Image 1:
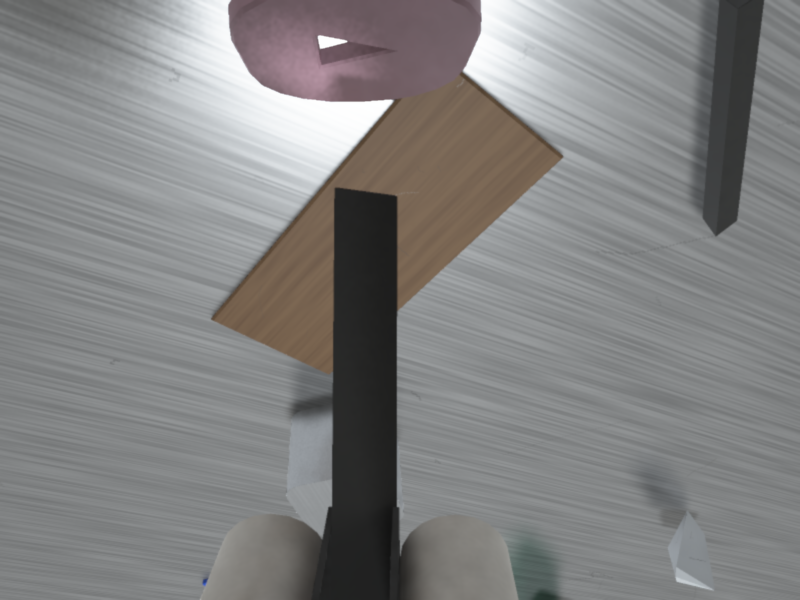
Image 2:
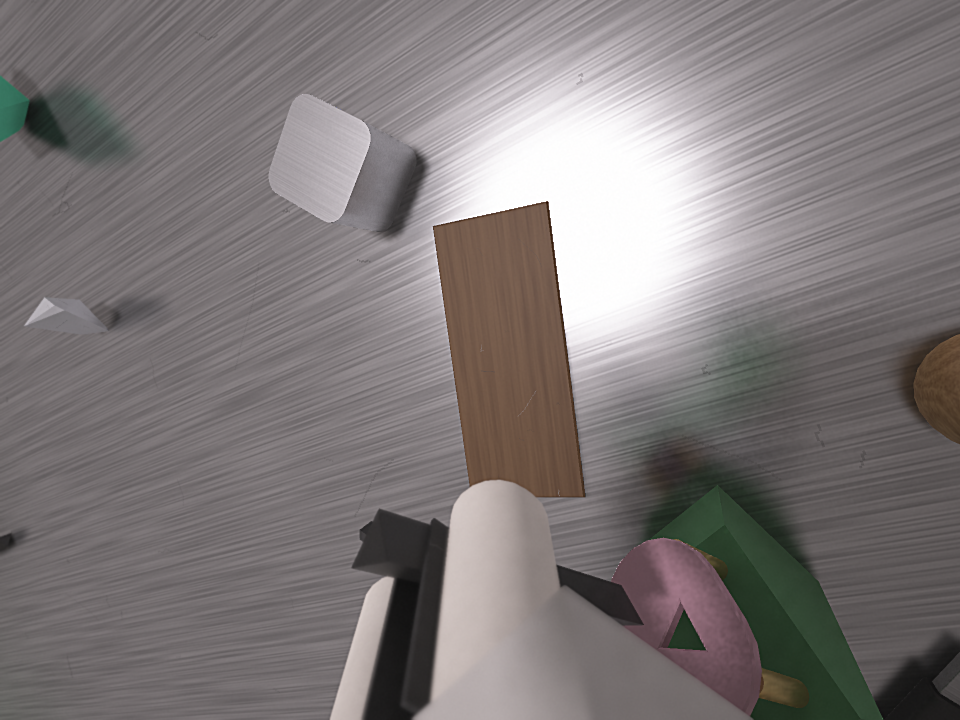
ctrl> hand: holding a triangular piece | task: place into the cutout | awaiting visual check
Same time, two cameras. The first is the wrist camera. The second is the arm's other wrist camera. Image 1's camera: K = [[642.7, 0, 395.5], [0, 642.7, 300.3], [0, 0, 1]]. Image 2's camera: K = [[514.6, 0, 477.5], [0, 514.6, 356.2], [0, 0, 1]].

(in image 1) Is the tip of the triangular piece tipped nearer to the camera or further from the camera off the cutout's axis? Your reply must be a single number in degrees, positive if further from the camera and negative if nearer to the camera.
6

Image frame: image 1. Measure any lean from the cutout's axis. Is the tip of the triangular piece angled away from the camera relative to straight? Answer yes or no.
yes

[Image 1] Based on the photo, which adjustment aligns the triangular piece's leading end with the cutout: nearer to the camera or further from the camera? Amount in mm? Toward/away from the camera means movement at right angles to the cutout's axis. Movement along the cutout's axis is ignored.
1.2 mm nearer

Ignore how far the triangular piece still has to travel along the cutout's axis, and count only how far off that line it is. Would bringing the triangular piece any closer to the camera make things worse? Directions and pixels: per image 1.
No

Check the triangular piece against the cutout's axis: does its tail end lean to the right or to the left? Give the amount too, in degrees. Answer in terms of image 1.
3 deg left

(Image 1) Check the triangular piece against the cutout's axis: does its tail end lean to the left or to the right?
Left

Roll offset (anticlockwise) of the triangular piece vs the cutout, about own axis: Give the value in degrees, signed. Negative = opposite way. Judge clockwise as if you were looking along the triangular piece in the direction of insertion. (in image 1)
4
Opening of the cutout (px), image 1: [343, 52]
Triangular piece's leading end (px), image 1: [357, 195]
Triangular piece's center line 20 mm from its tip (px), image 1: [357, 362]
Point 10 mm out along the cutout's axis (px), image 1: [347, 137]
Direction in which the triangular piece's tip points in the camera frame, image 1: [0.00, -1.00, 0.08]
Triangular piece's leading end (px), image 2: [624, 611]
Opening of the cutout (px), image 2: [681, 632]
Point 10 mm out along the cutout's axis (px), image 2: [651, 622]
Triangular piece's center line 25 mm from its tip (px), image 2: [539, 589]
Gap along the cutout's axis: 16.6 mm
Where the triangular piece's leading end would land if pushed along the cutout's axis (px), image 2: [674, 629]
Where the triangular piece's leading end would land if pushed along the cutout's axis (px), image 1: [351, 55]

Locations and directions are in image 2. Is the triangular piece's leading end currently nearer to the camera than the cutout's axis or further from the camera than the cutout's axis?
Further

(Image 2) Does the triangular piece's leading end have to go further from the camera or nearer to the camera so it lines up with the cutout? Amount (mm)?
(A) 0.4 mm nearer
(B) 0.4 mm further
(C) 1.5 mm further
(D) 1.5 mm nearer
D
